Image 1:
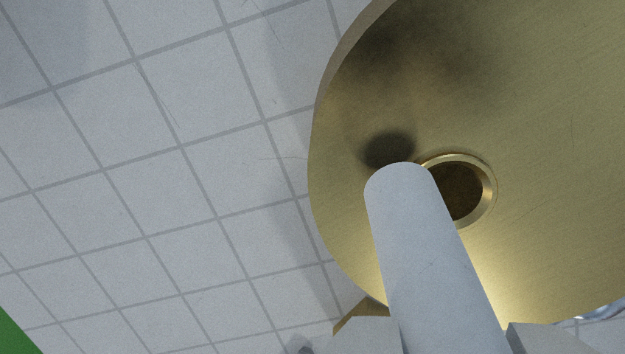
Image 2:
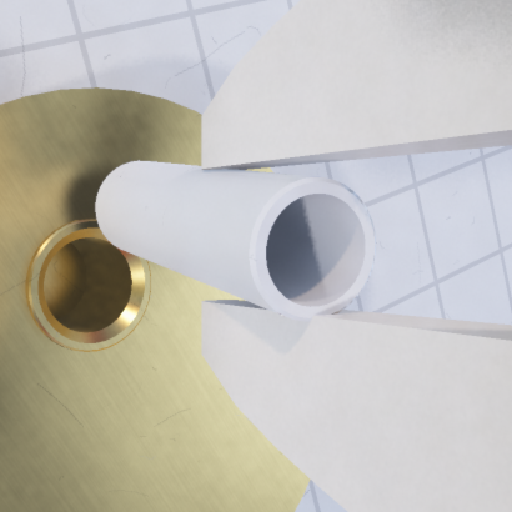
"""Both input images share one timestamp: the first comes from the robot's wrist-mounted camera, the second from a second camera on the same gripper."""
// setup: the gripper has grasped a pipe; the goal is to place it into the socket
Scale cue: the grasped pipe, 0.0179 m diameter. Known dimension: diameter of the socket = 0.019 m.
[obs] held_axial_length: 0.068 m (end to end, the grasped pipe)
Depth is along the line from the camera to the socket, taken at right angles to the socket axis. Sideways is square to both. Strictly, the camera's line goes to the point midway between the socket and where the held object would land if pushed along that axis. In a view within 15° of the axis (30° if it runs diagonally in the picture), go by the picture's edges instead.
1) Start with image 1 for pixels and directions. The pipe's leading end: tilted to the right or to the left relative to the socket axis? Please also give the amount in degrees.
Left, 1°
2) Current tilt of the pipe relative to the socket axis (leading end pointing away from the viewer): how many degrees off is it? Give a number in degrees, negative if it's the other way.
-10
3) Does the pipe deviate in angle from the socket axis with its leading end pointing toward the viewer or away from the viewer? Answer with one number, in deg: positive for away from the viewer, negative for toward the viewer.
-10
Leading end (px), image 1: (398,190)
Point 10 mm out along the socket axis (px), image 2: (115,289)
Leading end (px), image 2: (140,207)
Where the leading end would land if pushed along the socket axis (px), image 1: (394,176)
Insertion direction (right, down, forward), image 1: [0.04, -0.47, 0.88]
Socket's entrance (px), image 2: (93,285)
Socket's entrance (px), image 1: (449,197)
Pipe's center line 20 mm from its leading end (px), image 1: (418,249)
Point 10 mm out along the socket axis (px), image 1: (459,218)
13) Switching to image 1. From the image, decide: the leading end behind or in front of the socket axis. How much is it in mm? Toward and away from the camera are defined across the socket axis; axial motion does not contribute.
In front, 12.2 mm
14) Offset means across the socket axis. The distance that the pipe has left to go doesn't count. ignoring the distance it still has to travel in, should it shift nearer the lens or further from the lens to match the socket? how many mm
further from the lens, 12.2 mm
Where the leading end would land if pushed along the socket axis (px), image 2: (123,207)
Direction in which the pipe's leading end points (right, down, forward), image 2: [-0.42, -0.11, 0.90]
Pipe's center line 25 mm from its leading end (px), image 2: (188,218)
